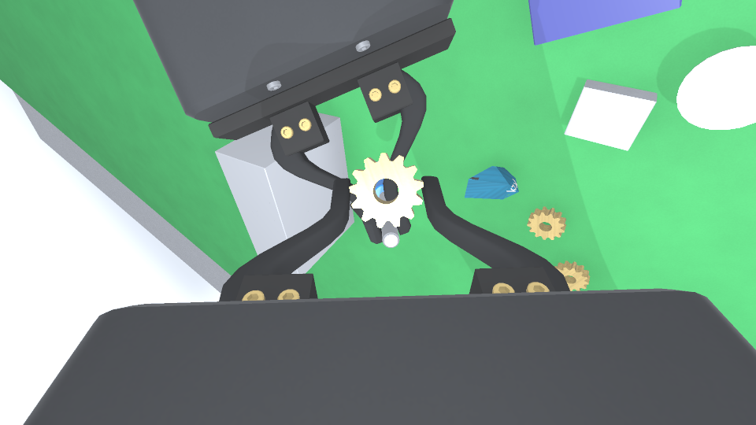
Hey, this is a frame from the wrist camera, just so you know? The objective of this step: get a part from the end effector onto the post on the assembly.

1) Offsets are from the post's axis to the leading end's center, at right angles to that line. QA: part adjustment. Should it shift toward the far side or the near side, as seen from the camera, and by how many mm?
Far side, 22.3 mm

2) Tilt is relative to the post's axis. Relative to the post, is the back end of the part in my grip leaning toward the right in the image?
No

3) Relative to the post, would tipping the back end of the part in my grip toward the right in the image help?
Yes

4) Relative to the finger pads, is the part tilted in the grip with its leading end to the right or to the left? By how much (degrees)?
6° right

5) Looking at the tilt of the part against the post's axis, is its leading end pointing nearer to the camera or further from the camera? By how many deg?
11° further

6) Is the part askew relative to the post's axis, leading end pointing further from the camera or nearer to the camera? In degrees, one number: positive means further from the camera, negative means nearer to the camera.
11
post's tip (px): [391, 240]
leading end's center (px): [387, 189]
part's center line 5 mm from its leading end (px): [386, 190]
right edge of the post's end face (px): [397, 239]
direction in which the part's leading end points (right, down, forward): [0.09, -0.17, 0.98]
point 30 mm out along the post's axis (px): [396, 279]
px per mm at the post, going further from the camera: 2.3
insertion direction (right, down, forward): [-0.02, -0.33, 0.94]
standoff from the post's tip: 2.8 mm
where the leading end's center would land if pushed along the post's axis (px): [387, 187]
